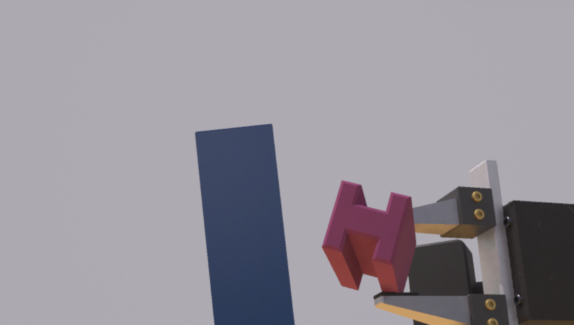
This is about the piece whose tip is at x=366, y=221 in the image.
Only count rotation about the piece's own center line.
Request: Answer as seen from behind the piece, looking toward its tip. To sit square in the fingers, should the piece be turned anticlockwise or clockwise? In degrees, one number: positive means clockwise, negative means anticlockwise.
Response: +20
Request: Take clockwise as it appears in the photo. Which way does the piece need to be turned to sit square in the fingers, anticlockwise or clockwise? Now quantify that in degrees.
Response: Anticlockwise, 20 degrees
